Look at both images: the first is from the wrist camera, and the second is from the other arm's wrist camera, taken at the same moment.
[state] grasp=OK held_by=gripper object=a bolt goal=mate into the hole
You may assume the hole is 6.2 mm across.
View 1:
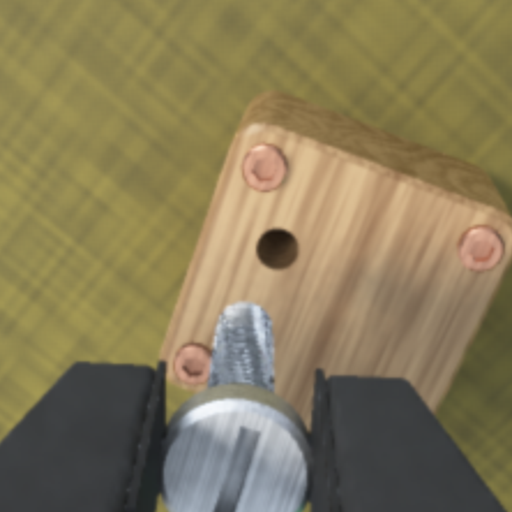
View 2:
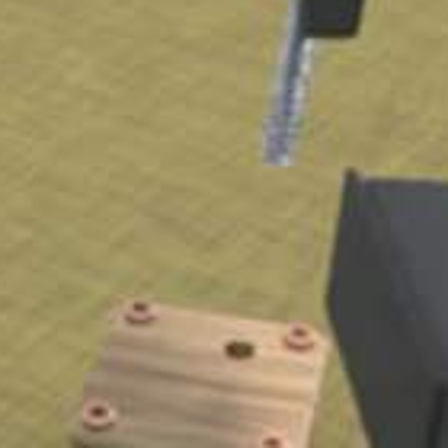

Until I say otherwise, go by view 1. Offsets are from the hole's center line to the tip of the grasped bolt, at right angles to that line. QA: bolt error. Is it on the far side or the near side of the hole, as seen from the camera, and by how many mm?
Near side, 4.1 mm
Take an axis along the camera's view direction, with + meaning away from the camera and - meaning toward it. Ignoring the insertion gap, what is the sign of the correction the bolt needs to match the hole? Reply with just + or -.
+
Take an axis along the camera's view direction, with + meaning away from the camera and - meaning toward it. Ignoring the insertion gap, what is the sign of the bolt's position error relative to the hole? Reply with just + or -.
-
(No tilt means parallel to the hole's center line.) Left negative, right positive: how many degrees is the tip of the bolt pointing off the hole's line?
-2°
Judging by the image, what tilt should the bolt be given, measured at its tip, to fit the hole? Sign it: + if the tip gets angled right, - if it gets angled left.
2°
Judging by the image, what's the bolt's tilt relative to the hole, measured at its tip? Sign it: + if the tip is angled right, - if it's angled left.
-2°
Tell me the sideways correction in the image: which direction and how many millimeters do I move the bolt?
Right, 2.2 mm
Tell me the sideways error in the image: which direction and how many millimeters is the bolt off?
Left, 2.2 mm
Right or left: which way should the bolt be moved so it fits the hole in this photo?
right
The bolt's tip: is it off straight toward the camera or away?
Away, by 6°.
